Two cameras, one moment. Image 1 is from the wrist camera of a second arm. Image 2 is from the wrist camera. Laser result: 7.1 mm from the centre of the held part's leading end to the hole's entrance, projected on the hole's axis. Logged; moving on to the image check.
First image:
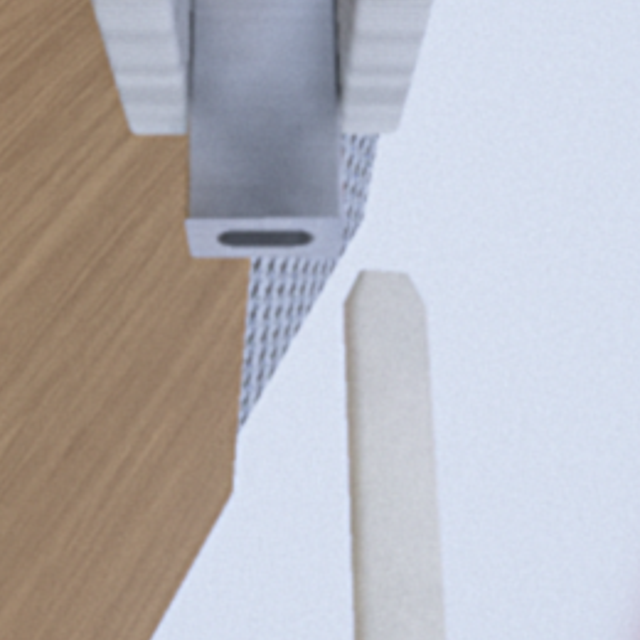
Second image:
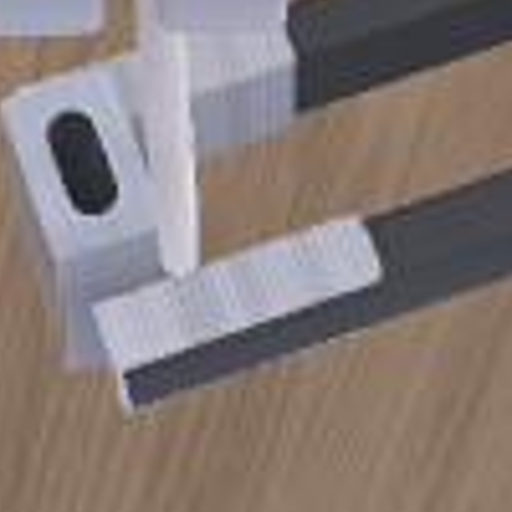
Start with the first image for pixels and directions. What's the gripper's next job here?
Tilt the held part's back end 3° closer to the camera, pivoting on its leading end. Turn it 19° counterclockwise, as seen from its back end. Shift the held part 14.3 mm left and 5.1 mm farther from the camera. Then push it straight in.
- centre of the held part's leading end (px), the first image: (383, 273)
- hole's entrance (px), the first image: (265, 238)
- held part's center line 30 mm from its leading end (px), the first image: (395, 534)
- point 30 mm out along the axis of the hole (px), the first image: (267, 478)
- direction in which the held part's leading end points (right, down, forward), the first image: [-0.02, -0.95, 0.31]
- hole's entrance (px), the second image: (82, 162)
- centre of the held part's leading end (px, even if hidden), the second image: (180, 238)
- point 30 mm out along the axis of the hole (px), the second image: (73, 40)
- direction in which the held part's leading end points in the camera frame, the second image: [0.03, 0.32, 0.95]
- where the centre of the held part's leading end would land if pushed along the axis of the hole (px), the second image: (178, 261)
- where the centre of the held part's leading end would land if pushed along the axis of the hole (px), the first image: (380, 218)
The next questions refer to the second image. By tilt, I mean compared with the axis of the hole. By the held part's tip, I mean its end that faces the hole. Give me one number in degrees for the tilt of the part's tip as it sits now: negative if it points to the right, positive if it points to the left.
-3°
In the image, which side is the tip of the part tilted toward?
Right
